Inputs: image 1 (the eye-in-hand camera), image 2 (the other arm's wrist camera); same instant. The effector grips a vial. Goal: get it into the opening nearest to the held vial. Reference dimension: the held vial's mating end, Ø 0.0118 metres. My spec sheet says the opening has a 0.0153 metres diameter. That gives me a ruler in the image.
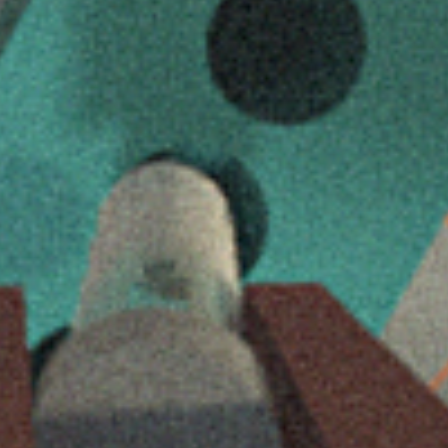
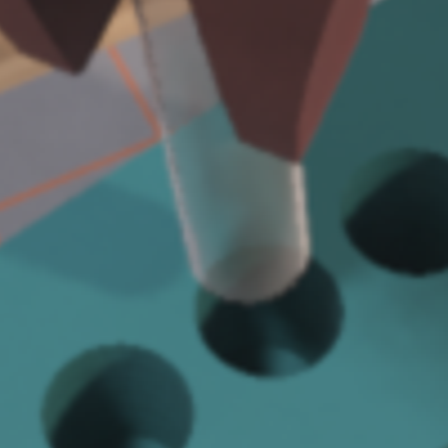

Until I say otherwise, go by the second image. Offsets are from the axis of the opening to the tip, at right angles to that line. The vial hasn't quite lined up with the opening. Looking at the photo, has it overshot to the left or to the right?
It has overshot to the left.
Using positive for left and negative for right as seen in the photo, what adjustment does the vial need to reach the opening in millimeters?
-2 mm
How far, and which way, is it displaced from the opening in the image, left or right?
2 mm left
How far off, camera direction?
2 mm too far from the camera.
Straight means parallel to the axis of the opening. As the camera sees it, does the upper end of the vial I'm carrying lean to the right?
No
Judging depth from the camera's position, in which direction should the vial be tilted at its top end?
Toward the camera's position
